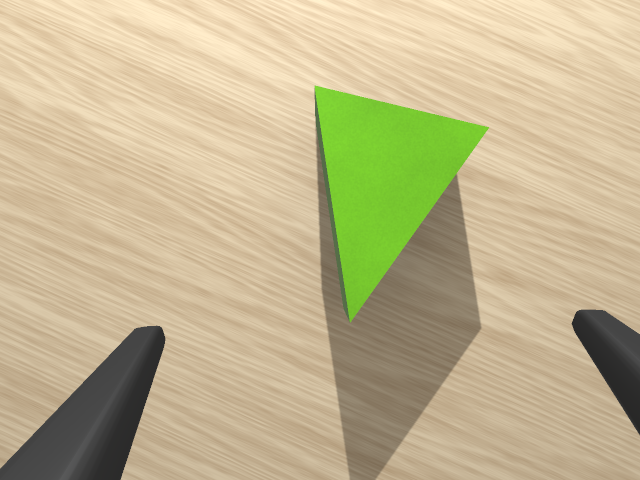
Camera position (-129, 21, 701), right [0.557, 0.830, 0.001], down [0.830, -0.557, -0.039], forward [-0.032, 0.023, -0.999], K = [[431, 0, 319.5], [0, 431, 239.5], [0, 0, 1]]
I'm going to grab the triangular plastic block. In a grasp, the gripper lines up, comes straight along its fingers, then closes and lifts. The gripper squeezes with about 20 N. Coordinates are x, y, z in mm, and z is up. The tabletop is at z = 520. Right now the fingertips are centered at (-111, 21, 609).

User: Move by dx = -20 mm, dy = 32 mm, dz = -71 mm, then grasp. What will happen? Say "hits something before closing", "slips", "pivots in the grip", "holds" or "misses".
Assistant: holds

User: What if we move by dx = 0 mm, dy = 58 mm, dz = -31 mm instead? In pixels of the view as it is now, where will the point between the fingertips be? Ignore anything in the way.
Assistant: (522, 195)

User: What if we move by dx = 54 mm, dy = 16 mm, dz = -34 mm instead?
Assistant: (506, 431)

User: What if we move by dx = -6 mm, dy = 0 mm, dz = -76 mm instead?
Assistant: (338, 282)

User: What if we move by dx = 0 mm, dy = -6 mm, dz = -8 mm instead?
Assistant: (342, 335)
